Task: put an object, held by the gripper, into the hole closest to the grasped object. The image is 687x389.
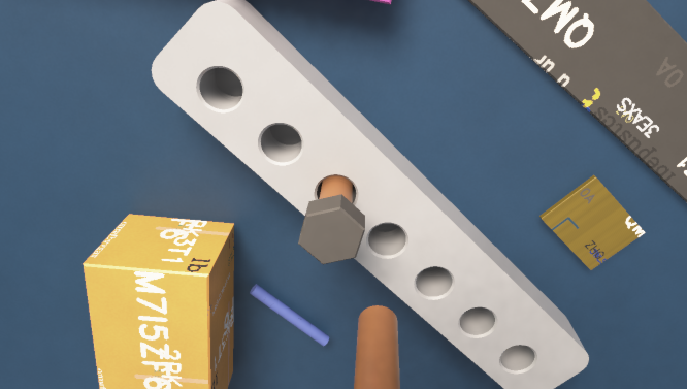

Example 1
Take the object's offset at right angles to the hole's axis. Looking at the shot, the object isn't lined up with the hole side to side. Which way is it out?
Left

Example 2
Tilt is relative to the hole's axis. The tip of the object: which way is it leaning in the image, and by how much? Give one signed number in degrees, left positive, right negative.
-2°

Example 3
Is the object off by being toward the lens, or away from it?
Away from the lens, 0.9 mm.

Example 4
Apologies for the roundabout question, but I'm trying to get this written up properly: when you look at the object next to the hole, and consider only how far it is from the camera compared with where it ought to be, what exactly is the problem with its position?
It's too far from the camera

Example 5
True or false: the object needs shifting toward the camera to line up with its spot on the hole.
True
